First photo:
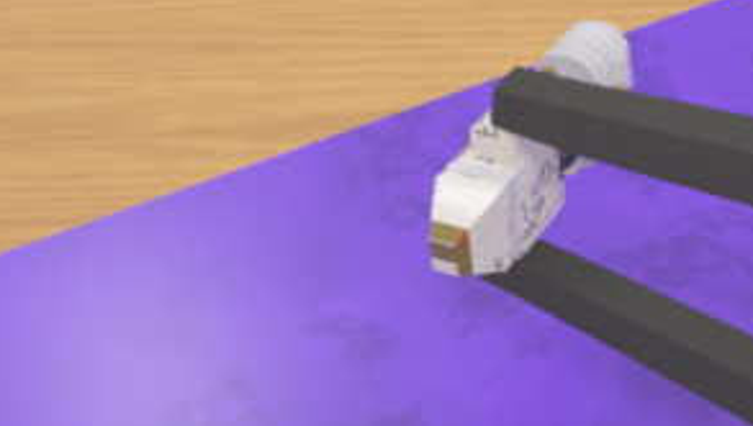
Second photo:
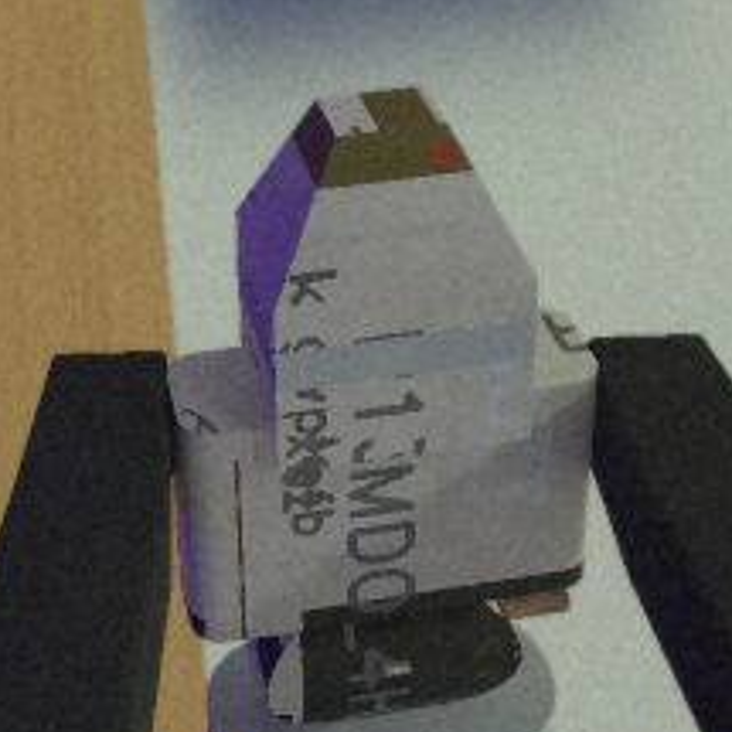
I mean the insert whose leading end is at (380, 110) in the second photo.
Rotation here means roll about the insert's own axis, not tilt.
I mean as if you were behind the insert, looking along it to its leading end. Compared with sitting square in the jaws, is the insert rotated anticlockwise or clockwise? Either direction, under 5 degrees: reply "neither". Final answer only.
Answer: Clockwise
